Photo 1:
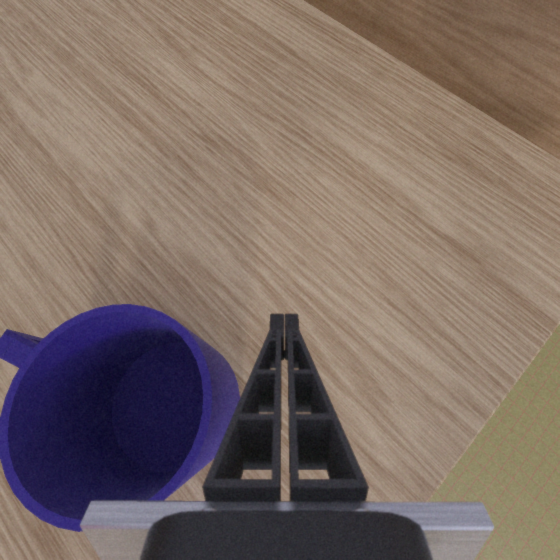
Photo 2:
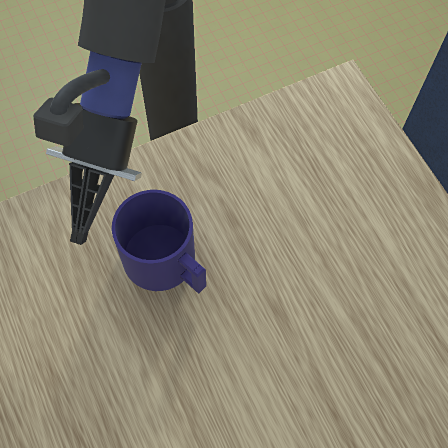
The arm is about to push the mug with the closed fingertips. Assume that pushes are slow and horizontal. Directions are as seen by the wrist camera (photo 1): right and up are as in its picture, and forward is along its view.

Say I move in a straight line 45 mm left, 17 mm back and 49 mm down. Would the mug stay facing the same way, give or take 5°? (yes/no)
no

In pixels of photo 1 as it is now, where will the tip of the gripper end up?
[178, 445]

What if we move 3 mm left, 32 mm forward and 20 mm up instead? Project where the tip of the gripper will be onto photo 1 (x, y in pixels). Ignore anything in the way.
[277, 281]

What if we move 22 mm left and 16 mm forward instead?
[241, 320]
